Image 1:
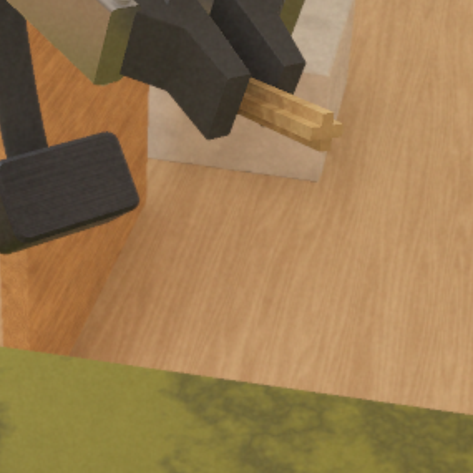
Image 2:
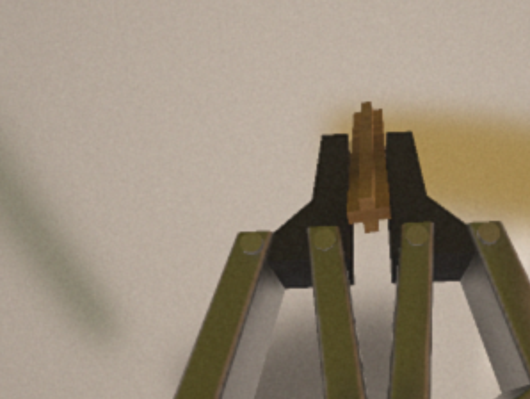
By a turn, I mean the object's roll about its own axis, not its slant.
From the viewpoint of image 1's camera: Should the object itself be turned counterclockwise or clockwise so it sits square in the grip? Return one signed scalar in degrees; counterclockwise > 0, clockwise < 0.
7
